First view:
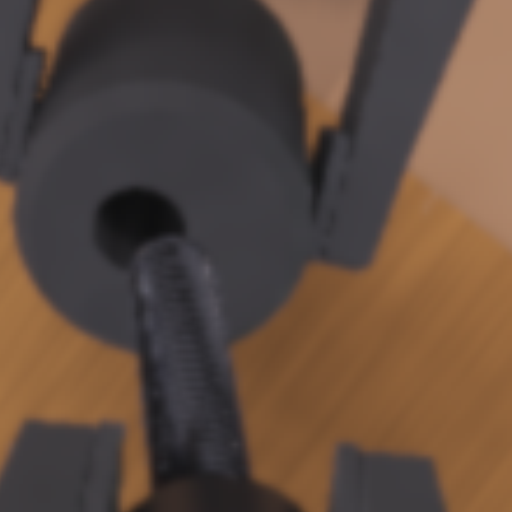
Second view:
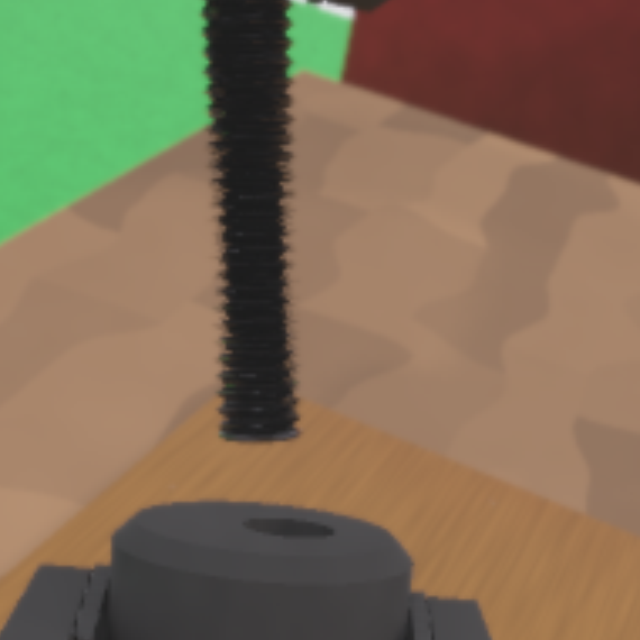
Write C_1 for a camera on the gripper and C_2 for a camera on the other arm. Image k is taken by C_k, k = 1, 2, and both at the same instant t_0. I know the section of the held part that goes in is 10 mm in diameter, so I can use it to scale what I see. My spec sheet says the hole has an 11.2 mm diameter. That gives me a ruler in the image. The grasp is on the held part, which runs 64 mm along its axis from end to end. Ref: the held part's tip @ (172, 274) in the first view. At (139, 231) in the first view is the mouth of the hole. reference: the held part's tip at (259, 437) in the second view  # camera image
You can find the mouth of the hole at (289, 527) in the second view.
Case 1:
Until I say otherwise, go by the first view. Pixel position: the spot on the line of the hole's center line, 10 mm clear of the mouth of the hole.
(134, 269)

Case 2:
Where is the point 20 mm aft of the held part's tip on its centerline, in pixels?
(184, 362)

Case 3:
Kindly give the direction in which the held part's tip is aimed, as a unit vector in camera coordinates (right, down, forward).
[-0.15, -0.60, 0.79]

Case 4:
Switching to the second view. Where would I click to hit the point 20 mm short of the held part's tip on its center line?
(254, 254)

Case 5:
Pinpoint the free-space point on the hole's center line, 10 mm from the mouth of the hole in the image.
(296, 443)

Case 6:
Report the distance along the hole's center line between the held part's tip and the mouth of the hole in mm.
10.4 mm

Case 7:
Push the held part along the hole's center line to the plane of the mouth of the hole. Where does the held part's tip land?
(253, 525)

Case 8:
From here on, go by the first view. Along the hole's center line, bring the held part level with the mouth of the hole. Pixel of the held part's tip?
(175, 234)

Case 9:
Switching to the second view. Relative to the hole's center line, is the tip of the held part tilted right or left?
Right

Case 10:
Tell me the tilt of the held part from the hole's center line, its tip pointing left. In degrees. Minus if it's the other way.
-6
